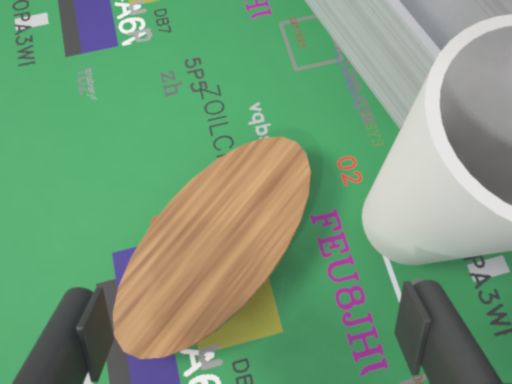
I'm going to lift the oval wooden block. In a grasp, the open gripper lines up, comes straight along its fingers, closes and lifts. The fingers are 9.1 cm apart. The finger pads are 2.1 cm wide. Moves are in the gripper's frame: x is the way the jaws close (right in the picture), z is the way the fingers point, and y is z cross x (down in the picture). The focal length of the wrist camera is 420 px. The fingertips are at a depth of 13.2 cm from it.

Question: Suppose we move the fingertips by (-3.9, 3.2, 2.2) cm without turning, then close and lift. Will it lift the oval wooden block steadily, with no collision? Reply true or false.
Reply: false
